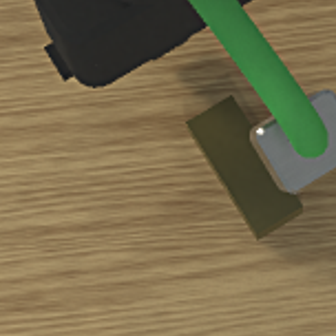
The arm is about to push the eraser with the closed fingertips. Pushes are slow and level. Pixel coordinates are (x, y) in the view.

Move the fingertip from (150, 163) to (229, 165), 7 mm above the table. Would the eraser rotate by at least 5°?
Yes.
